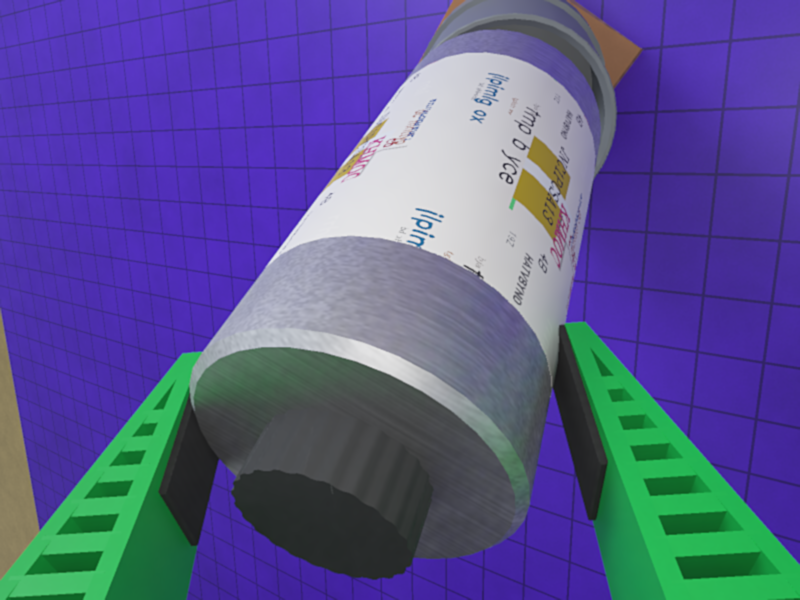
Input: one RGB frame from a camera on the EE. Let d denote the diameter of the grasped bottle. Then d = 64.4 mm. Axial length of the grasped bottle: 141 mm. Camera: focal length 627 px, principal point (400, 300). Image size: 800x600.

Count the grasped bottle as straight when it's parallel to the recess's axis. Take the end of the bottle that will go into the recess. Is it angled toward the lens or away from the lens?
Toward the lens

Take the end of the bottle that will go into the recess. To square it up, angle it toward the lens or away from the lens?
Away from the lens

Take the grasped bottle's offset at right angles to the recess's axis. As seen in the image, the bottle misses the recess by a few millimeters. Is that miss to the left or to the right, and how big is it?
To the left, 3.5 mm

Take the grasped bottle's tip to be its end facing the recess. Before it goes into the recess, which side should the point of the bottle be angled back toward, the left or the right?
It should be angled back toward the left.

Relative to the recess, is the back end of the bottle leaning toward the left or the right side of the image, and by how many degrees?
Toward the left side, 9 degrees

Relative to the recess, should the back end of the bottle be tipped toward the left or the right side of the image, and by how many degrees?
Toward the right side, 9 degrees

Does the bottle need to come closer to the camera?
No.

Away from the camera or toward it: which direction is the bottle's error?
Toward the camera.
